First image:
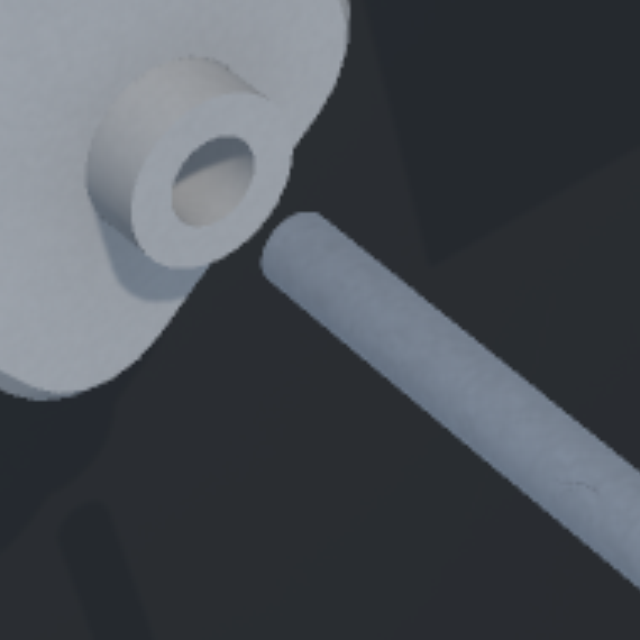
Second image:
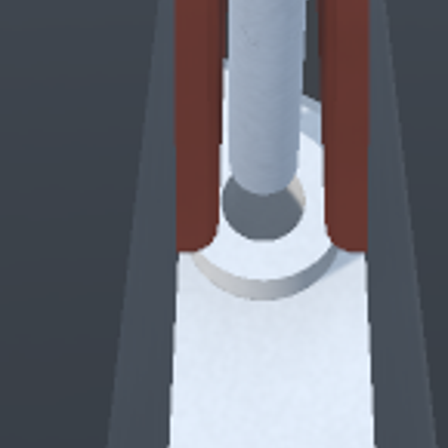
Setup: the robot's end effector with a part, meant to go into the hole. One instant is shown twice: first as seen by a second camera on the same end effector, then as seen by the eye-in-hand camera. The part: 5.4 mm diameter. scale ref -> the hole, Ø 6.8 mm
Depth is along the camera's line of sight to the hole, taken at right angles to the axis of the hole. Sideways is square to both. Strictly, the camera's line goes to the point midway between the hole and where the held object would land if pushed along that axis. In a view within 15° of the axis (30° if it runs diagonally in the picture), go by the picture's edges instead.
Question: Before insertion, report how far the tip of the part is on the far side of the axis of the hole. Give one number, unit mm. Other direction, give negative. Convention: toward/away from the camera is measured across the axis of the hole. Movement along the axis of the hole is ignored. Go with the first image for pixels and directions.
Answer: 0
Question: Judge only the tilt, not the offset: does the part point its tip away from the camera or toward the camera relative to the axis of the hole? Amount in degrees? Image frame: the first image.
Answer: 0°
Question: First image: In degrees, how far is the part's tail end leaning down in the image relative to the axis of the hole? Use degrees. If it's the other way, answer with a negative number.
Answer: +1
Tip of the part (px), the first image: (294, 247)
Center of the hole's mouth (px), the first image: (213, 181)
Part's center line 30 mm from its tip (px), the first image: (599, 496)
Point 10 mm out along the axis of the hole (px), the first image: (306, 255)
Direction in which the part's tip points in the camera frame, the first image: [-0.67, -0.56, 0.48]
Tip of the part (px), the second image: (263, 161)
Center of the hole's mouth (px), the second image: (263, 200)
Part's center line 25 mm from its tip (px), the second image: (266, 34)
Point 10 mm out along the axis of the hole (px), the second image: (262, 156)
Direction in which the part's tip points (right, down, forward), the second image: [-0.01, 0.54, 0.84]
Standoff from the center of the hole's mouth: 9 mm
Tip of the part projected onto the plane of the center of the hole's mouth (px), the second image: (264, 200)
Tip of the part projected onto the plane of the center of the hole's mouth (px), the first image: (213, 182)
